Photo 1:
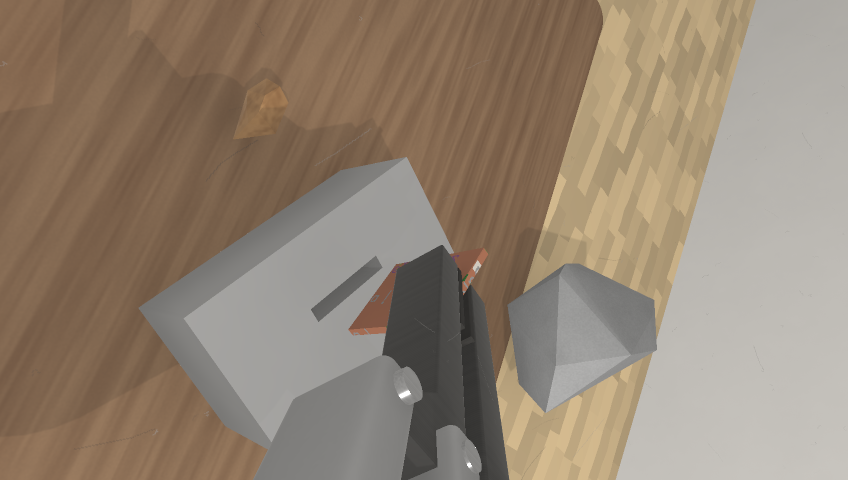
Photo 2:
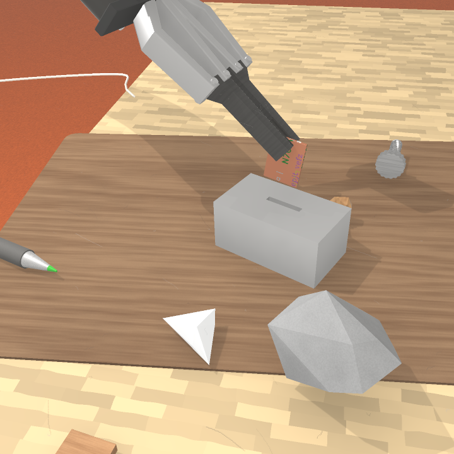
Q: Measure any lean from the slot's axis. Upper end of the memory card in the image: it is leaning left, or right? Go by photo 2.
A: right
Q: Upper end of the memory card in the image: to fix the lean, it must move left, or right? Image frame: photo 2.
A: left
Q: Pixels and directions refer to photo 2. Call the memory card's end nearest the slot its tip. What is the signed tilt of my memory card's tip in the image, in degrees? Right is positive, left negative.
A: -8.6°
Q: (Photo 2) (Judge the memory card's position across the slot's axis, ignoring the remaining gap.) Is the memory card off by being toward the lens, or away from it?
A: Away from the lens, 2 mm.
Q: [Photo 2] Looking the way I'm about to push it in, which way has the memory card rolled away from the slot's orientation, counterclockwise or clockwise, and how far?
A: Counterclockwise, 8.7°.
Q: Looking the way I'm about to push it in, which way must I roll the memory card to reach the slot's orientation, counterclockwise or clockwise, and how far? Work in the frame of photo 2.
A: Clockwise, 8.7°.
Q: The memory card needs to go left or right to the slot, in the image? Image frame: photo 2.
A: Right
